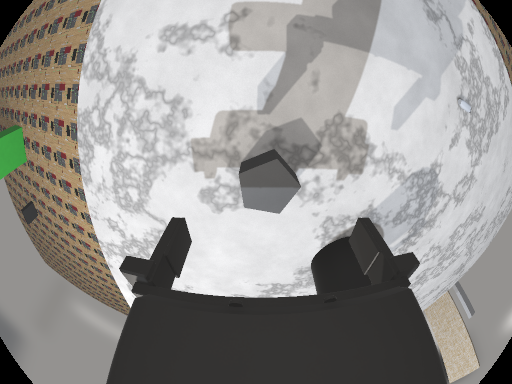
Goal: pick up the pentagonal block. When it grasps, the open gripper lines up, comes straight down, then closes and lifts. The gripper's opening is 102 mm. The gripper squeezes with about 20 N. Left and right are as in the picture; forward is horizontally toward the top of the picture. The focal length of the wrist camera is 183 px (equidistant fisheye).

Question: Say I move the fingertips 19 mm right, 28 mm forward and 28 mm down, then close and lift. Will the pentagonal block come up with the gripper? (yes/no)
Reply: no

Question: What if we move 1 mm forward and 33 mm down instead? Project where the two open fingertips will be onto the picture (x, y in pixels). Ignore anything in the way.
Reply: [201, 198] and [336, 199]
